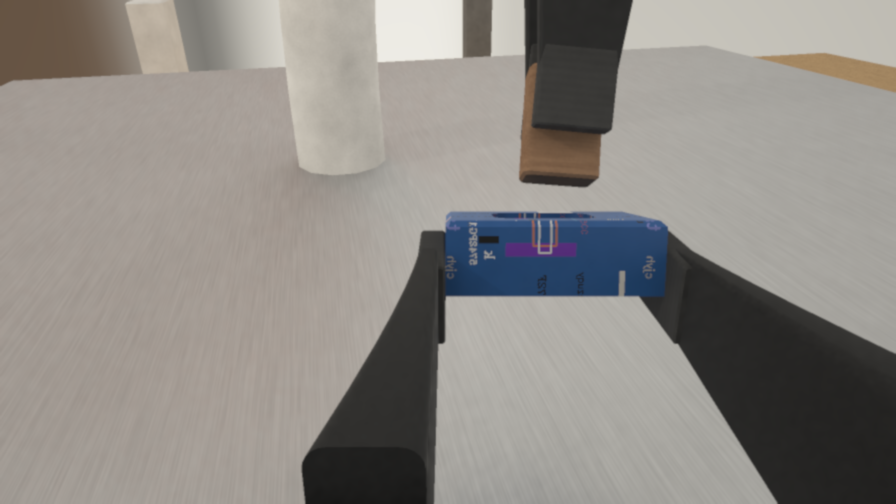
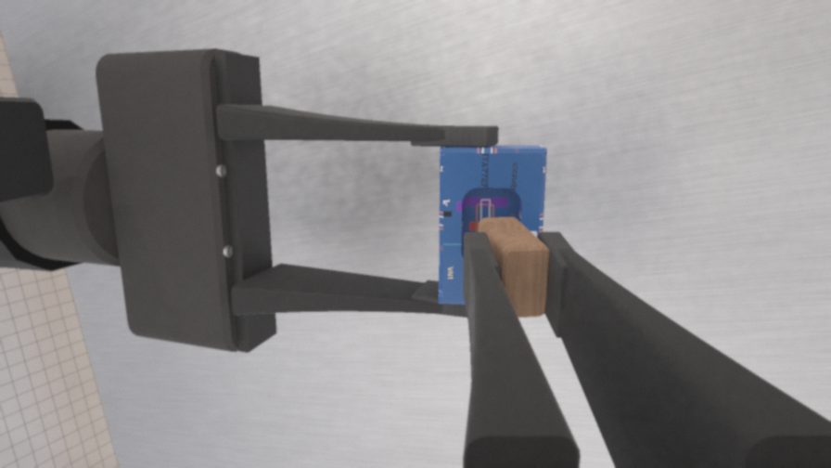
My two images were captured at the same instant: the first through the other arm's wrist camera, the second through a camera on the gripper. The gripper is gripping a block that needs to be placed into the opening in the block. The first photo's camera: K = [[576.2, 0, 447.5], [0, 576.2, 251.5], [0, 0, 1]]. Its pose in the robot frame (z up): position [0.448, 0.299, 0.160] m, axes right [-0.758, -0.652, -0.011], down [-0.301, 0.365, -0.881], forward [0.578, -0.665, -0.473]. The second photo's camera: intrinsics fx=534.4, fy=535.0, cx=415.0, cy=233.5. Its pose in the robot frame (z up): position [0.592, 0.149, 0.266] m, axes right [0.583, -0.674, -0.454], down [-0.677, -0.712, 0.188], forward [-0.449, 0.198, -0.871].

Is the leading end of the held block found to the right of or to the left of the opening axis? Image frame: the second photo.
Right
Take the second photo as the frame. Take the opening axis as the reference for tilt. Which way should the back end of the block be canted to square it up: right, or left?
It should be canted left.
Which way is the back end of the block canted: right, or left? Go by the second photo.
It's canted right.
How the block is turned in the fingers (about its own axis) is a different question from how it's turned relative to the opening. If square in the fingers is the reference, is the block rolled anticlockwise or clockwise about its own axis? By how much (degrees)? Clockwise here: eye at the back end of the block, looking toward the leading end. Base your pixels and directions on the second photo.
0 deg
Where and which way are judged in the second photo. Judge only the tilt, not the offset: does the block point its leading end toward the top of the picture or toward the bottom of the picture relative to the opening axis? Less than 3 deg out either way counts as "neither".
Up
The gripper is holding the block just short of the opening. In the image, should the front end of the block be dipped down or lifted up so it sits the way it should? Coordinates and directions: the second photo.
down
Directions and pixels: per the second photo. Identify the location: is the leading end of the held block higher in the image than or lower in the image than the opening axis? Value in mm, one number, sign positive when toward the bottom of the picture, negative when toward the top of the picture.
4.5
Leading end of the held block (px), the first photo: [557, 181]
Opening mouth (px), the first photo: [541, 215]
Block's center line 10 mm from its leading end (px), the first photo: [559, 146]
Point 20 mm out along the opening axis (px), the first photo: [543, 143]
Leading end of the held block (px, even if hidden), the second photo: [496, 247]
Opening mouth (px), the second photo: [490, 228]
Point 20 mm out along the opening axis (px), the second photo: [492, 241]
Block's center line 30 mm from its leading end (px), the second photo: [524, 281]
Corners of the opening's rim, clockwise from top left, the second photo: [462, 187], [522, 188], [519, 267], [460, 265]
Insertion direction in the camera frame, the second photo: [0.12, -0.22, 0.97]
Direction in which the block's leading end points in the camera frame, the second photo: [-0.11, -0.29, 0.95]
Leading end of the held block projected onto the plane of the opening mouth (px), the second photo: [496, 240]
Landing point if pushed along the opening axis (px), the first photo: [556, 215]
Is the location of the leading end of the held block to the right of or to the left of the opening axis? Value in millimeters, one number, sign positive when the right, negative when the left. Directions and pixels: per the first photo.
4.1
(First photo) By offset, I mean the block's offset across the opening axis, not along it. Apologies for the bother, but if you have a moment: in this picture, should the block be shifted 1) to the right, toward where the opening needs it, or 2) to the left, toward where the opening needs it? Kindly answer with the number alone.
2
